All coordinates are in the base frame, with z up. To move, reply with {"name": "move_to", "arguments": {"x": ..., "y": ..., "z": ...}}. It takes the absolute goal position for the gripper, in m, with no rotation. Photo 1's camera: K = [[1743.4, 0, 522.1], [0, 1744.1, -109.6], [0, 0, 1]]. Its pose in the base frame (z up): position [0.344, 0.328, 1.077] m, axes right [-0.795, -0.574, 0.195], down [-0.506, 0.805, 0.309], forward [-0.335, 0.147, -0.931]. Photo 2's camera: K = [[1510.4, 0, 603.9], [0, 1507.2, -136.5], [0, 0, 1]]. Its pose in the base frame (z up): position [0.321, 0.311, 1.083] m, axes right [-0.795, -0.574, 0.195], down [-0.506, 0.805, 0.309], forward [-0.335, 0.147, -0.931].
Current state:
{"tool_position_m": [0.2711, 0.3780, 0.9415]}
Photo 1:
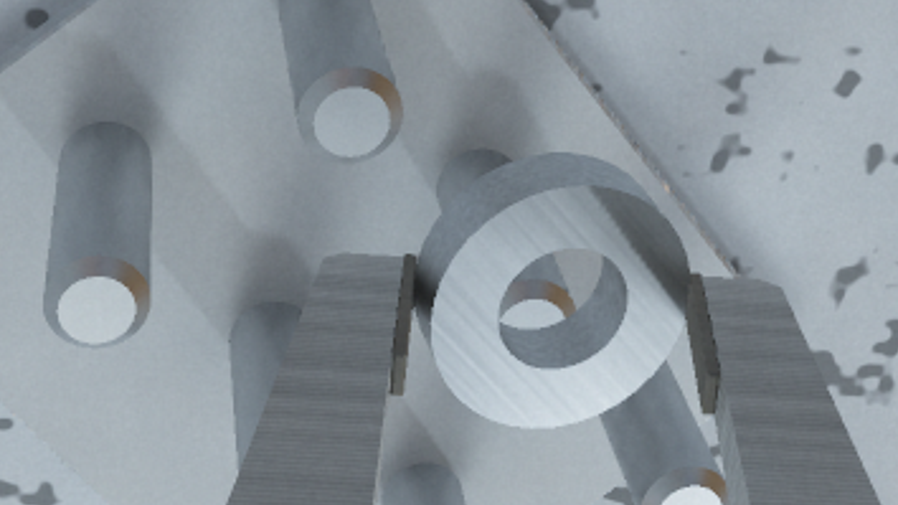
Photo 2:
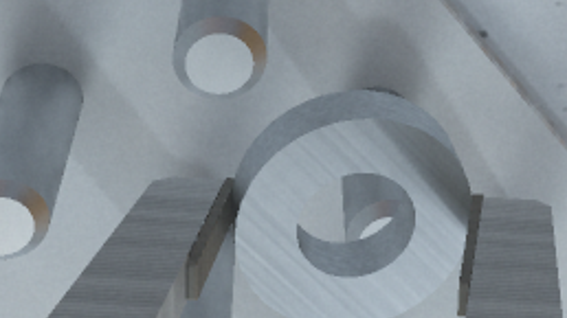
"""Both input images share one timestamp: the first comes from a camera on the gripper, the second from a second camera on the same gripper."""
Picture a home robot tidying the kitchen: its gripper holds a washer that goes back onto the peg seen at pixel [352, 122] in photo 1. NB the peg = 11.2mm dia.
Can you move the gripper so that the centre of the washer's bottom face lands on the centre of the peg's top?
{"name": "move_to", "arguments": {"x": 0.2840, "y": 0.3842, "z": 0.9125}}
